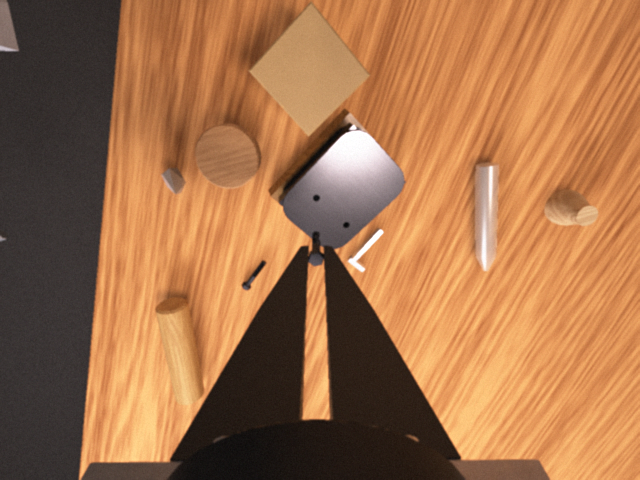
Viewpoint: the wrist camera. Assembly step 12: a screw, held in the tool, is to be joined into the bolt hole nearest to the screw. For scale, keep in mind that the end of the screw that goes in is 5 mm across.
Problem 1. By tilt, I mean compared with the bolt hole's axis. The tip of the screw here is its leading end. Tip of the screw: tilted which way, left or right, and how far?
6° to the right

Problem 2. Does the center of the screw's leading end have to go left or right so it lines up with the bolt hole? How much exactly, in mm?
Right, 7 mm

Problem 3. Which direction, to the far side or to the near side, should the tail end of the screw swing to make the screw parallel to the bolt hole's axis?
Far side

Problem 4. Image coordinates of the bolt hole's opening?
[316, 198]

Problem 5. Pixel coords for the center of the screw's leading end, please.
[316, 234]

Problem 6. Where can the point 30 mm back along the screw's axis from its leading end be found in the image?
[316, 258]

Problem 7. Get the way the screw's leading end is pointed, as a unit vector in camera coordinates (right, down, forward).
[-0.01, -0.43, 0.90]

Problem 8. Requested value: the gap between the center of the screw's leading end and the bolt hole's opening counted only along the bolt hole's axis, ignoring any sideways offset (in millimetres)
56 mm

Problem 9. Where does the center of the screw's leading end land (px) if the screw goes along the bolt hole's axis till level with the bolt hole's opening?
[308, 202]

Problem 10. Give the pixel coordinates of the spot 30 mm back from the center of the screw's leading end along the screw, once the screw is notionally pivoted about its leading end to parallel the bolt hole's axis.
[322, 258]

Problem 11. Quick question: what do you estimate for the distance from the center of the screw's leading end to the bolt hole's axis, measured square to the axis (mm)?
7 mm
